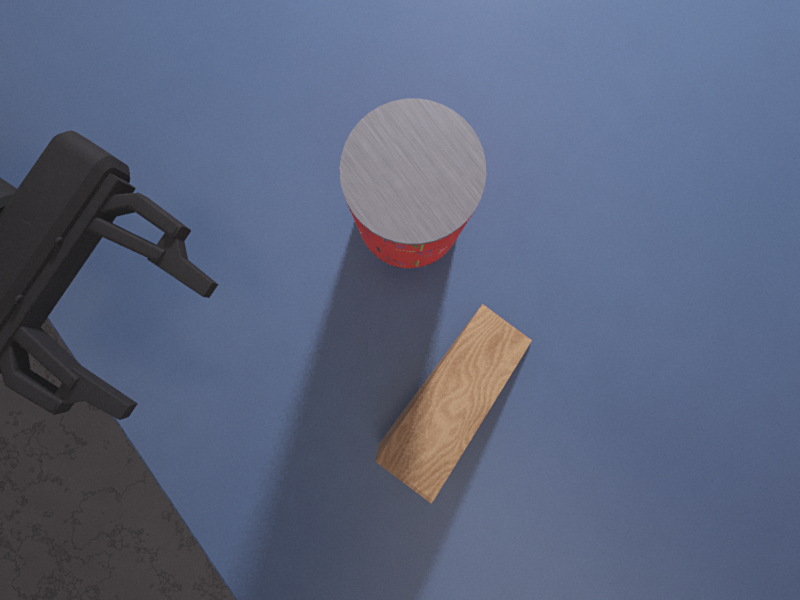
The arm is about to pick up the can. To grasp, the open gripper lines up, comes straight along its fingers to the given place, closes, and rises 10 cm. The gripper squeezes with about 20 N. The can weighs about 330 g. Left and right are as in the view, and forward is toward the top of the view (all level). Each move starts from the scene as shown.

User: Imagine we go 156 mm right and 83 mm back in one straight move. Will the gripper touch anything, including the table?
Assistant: No

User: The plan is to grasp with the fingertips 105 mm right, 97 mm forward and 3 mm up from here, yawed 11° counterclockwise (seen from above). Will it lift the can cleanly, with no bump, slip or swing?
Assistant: No

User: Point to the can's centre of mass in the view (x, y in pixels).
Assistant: (410, 198)

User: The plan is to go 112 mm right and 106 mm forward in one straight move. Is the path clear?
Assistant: No
